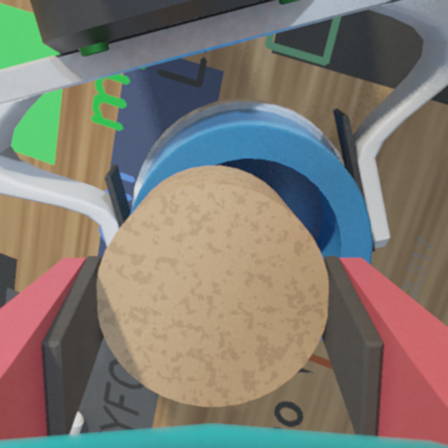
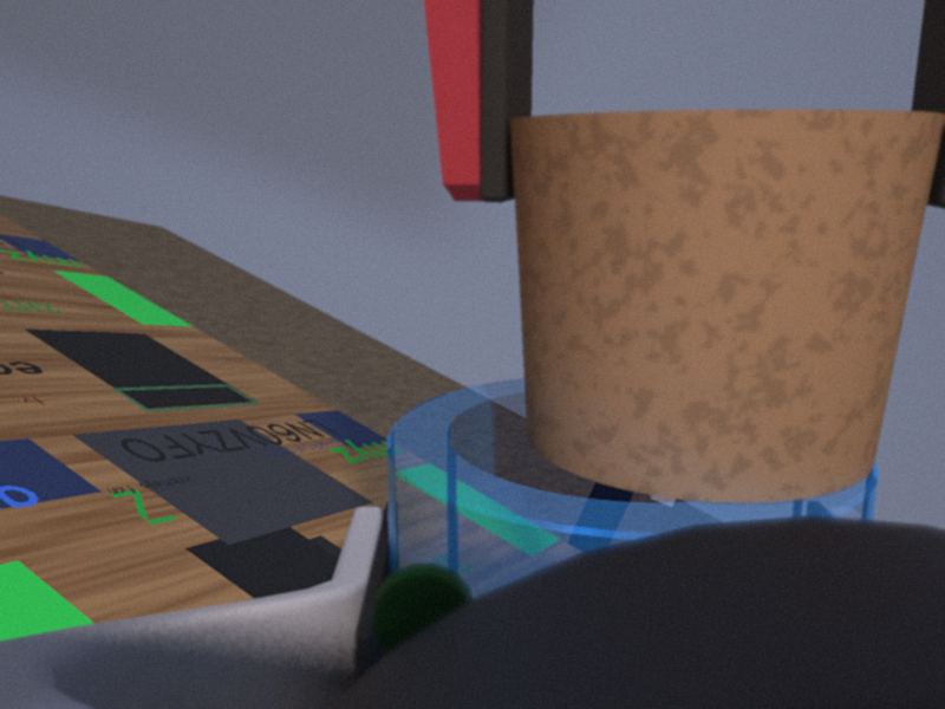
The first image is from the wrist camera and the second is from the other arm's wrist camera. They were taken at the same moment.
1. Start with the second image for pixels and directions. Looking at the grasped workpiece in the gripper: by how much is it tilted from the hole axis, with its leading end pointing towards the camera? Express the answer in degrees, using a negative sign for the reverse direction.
0.0
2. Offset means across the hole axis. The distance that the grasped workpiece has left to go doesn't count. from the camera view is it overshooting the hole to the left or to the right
to the right
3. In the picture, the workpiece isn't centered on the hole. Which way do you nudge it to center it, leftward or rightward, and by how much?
Leftward, 6.8 mm
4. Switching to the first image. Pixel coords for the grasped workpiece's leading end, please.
[212, 251]
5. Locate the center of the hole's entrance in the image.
[249, 250]
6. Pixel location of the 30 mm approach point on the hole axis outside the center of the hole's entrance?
[257, 300]
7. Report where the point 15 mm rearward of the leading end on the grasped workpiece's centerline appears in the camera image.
[212, 273]
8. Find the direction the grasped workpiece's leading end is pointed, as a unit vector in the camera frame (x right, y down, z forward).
[0.00, -0.30, 0.95]
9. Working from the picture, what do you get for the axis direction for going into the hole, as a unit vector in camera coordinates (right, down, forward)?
[0.00, -0.30, 0.95]
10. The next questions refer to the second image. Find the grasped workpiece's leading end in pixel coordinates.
[692, 436]
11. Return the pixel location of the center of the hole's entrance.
[620, 433]
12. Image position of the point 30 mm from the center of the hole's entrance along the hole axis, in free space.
[635, 112]
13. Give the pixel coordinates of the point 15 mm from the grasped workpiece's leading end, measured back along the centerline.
[702, 281]
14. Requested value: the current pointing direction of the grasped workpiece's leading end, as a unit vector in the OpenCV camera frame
[0.00, 0.97, 0.24]
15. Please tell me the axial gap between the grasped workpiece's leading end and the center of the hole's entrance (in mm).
0.1
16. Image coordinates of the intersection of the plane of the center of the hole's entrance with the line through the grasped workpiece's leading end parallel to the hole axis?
[692, 438]
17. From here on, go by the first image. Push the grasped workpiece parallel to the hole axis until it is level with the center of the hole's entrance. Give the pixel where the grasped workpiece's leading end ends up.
[212, 251]
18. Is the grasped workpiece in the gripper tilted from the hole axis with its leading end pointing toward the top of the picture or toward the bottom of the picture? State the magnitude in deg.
0.0 degrees
